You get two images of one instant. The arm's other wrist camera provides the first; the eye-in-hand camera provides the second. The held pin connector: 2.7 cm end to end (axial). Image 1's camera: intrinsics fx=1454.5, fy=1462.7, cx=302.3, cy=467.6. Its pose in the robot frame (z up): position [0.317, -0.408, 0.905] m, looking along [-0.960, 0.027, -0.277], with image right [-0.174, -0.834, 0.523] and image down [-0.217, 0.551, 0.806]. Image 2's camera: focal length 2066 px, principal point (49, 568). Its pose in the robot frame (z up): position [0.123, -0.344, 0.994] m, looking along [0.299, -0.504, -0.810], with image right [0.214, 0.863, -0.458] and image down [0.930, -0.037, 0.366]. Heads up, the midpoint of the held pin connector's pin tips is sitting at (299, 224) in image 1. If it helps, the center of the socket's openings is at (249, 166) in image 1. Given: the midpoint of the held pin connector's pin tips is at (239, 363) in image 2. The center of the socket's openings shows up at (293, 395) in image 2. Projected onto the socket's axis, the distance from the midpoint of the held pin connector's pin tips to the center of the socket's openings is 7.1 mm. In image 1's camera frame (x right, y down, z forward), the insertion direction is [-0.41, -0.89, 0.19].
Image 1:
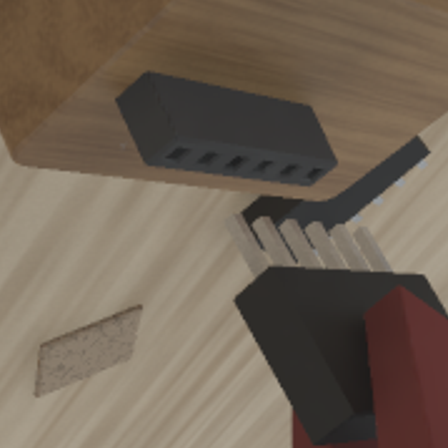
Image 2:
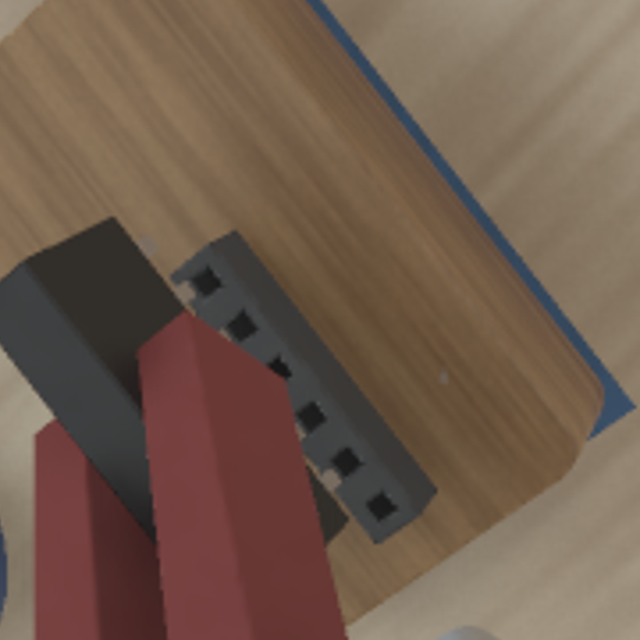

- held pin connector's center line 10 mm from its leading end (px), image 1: (341, 297)
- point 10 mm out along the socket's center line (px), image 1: (286, 243)
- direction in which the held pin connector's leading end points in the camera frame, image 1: [-0.47, -0.85, 0.24]
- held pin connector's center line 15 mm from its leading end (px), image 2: (178, 409)
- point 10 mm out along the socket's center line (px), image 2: (264, 419)
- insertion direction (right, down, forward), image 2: [0.35, -0.28, 0.89]
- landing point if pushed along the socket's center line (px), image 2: (260, 348)
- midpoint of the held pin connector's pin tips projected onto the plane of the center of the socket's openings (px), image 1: (274, 171)

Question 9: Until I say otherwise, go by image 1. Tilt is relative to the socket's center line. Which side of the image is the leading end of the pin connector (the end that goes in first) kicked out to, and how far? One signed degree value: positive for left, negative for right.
4°

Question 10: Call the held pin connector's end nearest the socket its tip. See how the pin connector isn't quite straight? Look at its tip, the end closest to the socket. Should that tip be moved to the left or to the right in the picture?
Right

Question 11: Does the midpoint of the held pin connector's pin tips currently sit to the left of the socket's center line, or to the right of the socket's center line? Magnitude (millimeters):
2.3 mm right

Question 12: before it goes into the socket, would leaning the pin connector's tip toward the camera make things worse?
no

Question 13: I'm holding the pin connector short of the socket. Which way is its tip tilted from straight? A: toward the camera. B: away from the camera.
B

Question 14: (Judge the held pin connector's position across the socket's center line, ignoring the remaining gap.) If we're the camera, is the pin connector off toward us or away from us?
away from us

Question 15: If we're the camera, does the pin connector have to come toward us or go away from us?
toward us

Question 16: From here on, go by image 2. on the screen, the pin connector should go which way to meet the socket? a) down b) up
a
